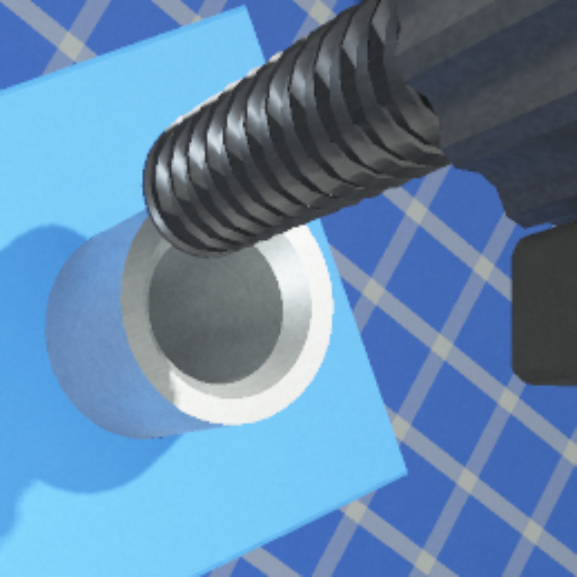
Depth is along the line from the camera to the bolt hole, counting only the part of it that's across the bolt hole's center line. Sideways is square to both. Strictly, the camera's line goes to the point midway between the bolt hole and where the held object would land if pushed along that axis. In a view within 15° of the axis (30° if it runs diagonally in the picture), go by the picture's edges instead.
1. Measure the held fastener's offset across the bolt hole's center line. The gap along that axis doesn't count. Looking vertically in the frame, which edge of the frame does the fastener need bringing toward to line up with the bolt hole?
The bottom edge

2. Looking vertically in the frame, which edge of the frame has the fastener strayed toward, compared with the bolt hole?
The top edge
